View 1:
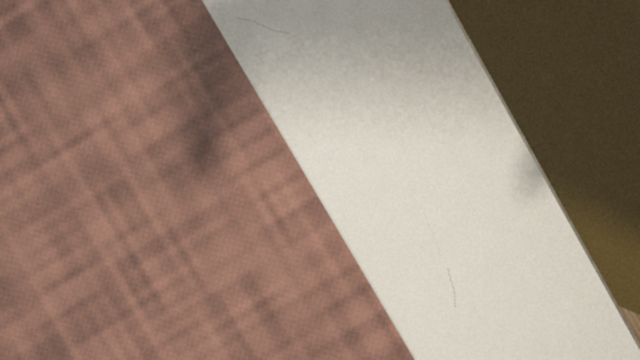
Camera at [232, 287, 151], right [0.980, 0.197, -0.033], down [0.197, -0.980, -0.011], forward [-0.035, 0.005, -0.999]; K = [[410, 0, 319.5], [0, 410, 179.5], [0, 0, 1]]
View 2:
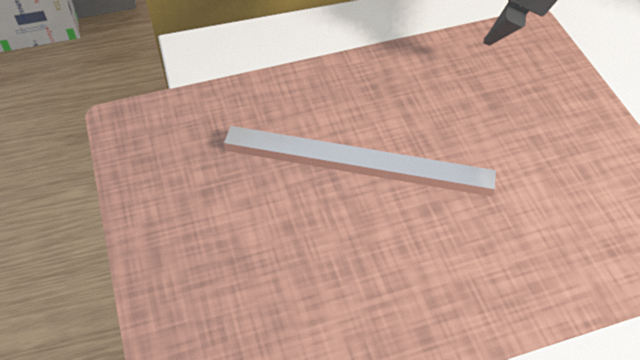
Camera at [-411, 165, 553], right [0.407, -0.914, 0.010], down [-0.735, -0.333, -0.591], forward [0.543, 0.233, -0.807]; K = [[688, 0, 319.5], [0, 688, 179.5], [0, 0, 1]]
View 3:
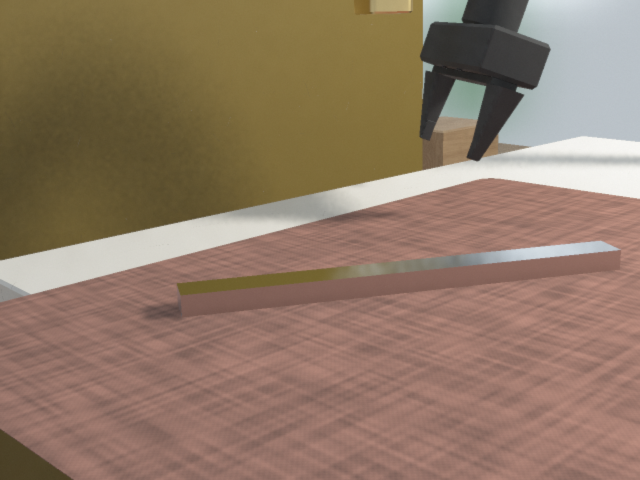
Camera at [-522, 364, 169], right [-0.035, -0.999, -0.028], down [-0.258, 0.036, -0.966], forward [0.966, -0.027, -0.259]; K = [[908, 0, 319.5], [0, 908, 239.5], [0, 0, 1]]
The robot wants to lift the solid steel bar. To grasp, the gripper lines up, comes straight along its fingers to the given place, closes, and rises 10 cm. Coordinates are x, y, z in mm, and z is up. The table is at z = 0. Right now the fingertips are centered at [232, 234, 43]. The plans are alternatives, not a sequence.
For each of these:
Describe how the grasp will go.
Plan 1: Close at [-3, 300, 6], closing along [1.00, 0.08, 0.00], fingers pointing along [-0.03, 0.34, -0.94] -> It's held firmly, and lifts cleanly.
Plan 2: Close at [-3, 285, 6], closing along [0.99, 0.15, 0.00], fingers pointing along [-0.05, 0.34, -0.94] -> It's held firmly, and lifts cleanly.
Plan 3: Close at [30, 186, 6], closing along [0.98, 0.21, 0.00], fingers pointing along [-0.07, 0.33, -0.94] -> It swings in the fingers, since they grip too far from its center of mass.
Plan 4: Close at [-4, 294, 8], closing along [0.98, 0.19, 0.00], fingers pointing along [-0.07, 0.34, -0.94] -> It's held firmly, and lifts cleanly.
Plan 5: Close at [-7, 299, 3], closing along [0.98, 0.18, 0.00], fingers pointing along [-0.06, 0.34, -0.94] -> It's held firmly, and lifts cleanly.
